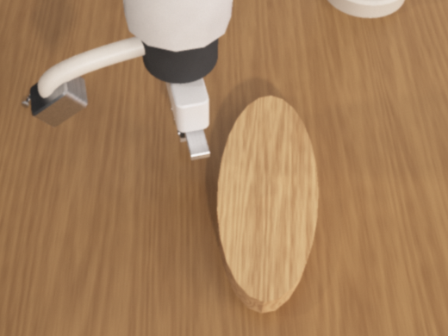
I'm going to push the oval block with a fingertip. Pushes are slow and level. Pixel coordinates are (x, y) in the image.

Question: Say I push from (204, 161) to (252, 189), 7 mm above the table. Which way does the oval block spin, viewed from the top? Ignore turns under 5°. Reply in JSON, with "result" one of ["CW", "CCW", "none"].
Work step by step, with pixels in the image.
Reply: In the image, it goes mostly right.
The center of mass is at (266, 194).
The push's line passes through the center of mass.
Pushing right, through the center of mass, slides it with almost no turn.
Answer: {"result": "none"}
